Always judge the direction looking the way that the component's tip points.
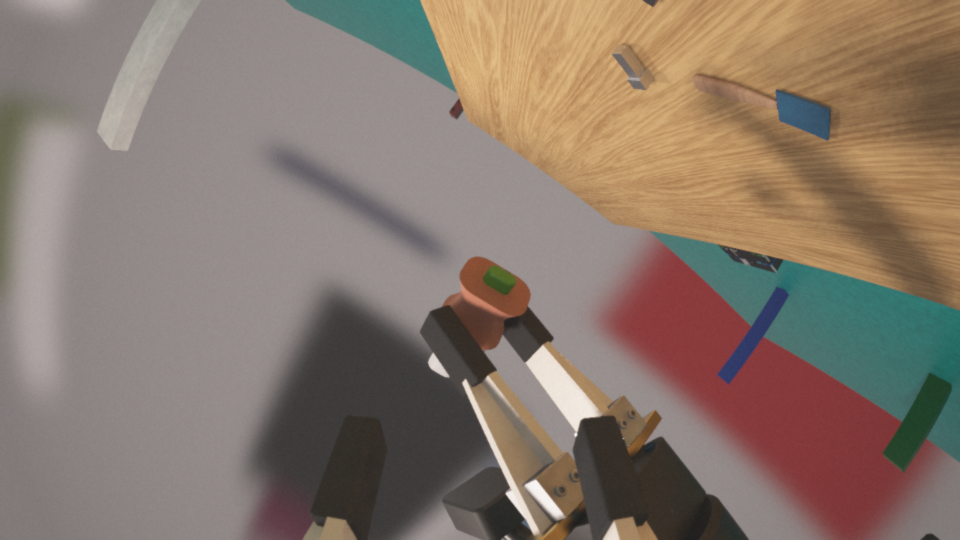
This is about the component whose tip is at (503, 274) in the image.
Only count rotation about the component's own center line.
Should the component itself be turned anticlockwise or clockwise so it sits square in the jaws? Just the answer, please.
Anticlockwise
